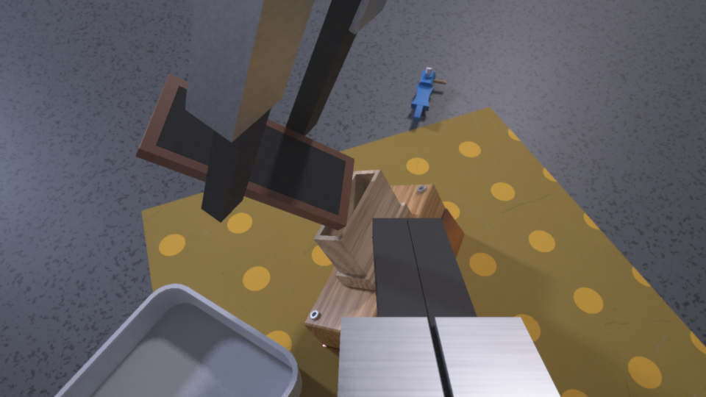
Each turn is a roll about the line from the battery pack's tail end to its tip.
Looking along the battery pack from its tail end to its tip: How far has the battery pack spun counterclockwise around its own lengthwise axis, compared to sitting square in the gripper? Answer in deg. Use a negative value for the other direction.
0
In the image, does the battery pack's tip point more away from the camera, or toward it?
Away
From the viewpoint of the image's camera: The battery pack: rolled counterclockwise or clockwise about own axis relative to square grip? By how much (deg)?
0 degrees
